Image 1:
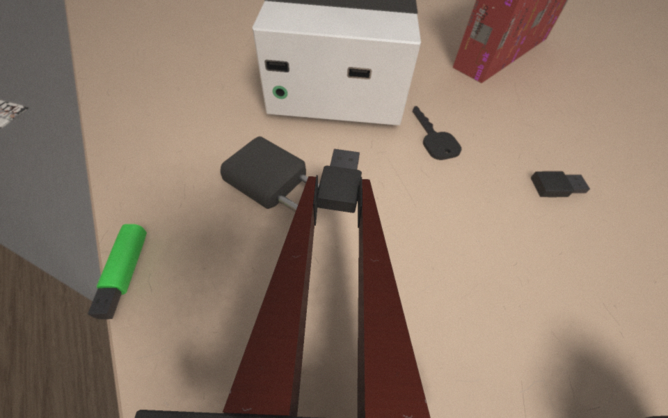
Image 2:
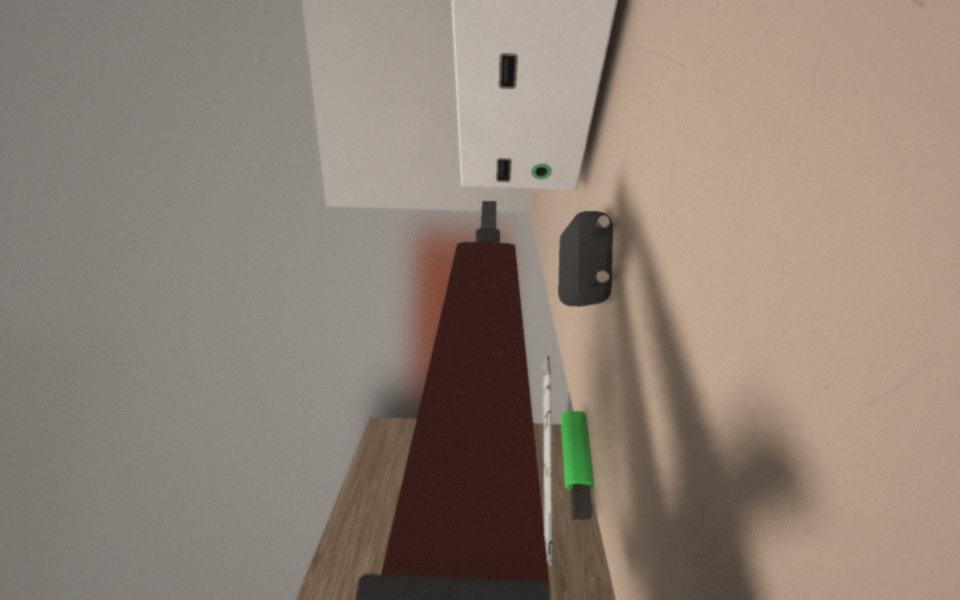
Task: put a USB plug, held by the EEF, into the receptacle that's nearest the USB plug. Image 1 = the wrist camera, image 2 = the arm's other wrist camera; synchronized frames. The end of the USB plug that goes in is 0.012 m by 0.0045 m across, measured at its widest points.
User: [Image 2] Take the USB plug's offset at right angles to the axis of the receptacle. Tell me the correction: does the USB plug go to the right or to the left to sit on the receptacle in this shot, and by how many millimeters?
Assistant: To the right, 4.8 millimeters
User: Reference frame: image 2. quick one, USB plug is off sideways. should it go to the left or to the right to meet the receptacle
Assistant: to the right
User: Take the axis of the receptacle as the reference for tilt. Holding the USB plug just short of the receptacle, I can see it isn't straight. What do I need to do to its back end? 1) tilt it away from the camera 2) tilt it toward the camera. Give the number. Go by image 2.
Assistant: 2
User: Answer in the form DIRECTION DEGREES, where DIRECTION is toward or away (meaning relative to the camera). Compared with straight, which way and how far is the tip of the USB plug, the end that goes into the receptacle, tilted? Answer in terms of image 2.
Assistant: toward 5
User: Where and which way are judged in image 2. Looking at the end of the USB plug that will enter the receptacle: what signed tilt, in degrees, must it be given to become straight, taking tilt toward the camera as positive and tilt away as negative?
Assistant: -5°
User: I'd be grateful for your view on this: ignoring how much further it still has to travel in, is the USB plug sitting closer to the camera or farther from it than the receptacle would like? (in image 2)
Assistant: farther
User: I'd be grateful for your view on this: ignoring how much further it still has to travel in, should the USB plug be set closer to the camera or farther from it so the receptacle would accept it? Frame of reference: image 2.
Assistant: closer
